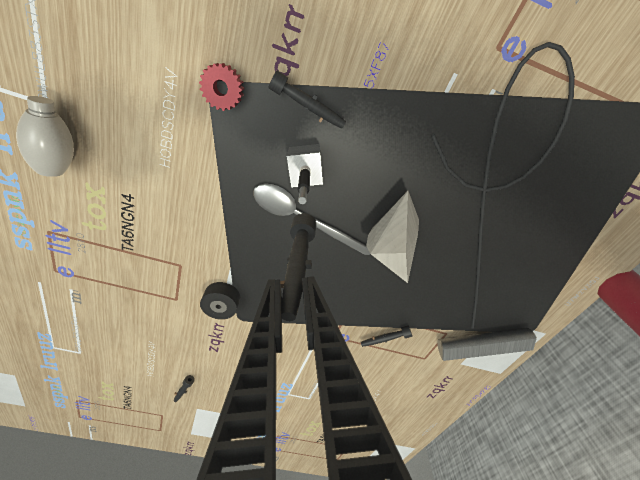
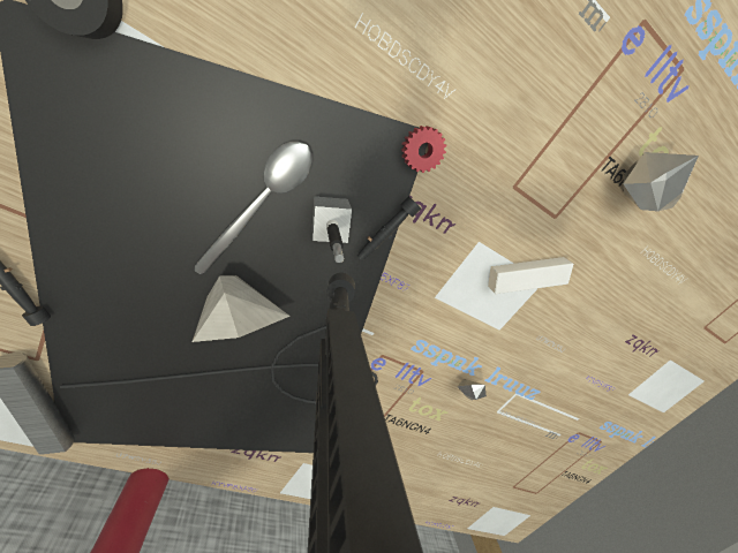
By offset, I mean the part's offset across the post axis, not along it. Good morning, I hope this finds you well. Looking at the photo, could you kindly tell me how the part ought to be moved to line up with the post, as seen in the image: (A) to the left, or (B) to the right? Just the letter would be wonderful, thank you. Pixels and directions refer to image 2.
B
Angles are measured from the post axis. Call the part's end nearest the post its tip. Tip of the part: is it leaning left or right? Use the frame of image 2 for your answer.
Right.
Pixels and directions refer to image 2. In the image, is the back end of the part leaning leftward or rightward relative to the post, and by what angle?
Leftward, 7°
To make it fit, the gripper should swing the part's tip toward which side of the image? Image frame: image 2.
Left
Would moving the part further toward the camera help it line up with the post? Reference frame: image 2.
Yes
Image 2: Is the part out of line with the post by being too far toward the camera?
No
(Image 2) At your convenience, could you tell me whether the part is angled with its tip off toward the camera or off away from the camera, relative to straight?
Away
